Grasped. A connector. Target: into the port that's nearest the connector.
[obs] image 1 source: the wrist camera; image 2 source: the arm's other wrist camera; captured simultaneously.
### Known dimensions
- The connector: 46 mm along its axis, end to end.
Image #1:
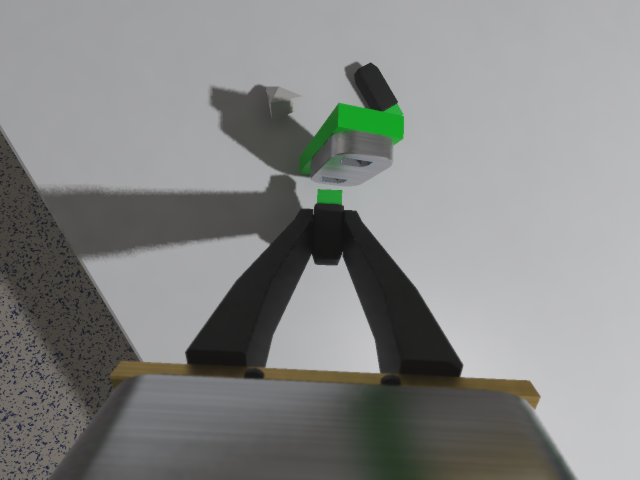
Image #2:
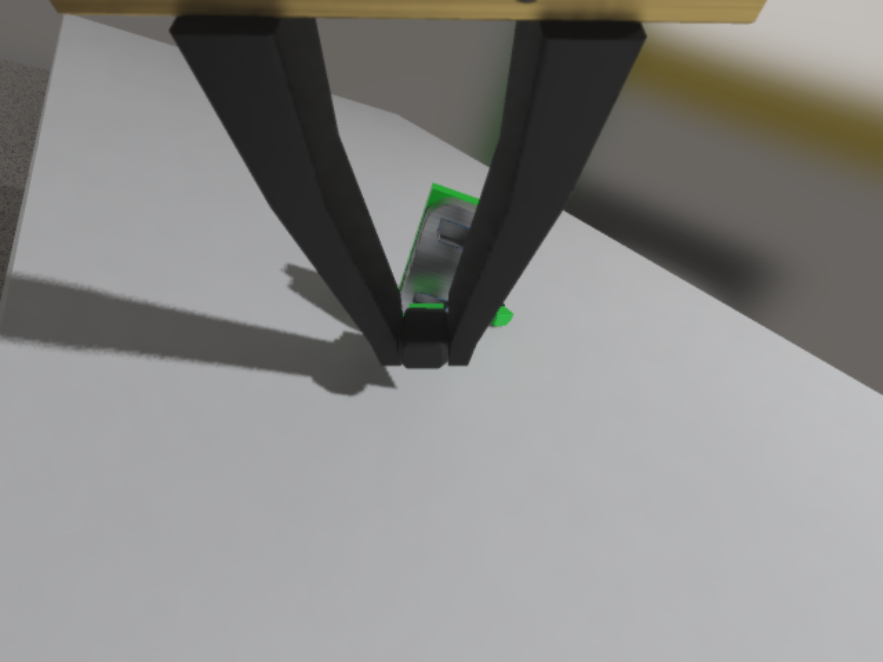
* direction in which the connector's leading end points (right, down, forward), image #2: [0.00, -0.39, 0.92]
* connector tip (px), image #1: (329, 192)
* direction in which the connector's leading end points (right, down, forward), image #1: [0.05, -0.97, 0.23]
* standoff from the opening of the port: 7.9 mm
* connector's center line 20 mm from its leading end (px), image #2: (425, 329)

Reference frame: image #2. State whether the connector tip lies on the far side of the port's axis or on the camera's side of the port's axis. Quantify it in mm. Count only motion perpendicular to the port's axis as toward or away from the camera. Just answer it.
0.3 mm to the camera's side
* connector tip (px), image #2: (426, 312)
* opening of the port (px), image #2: (429, 305)
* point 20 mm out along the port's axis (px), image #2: (429, 326)
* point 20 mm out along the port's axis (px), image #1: (331, 211)
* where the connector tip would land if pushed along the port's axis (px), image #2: (426, 304)
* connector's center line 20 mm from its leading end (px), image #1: (328, 222)

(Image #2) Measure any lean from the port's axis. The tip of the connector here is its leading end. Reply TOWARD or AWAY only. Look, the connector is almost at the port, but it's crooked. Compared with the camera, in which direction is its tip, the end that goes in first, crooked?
AWAY

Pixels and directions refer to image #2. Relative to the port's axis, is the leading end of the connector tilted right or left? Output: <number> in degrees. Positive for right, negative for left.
1

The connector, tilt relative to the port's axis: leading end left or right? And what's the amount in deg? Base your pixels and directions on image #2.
1° right

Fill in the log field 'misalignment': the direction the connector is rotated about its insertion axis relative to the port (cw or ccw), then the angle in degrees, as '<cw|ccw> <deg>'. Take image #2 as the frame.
ccw 18
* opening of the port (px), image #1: (332, 180)
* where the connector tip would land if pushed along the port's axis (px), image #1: (330, 180)

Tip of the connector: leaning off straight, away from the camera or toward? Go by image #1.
Away
